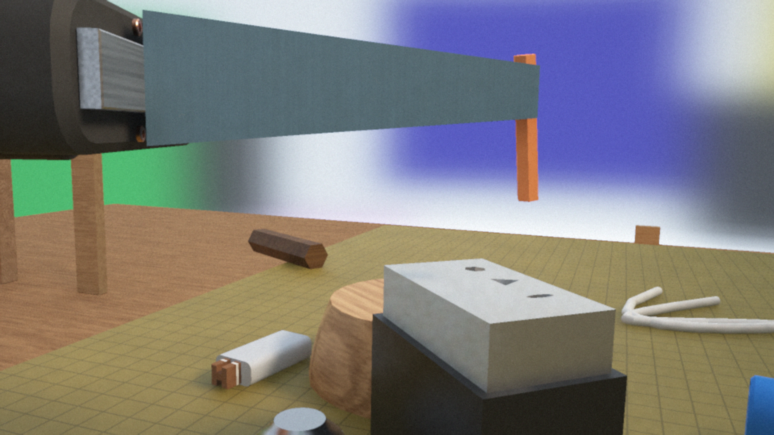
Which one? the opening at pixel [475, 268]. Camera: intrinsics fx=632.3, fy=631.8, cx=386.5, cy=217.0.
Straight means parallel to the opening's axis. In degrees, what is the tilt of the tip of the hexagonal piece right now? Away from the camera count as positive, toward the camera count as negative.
+9°

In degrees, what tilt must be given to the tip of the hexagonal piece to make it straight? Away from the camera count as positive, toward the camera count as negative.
-9°

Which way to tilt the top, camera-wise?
Away from the camera.

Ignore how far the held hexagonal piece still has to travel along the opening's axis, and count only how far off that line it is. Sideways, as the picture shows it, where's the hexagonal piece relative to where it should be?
Too far right

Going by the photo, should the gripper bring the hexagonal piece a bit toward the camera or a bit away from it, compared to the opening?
A bit away from the camera, 17 mm.

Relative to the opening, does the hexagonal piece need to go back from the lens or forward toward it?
Back from the lens, 17 mm.

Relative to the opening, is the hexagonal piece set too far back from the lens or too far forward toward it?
Too far forward toward the lens, 17 mm.

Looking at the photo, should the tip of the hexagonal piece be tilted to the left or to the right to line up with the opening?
To the left.

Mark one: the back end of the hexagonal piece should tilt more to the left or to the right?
right

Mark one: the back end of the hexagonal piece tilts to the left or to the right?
left
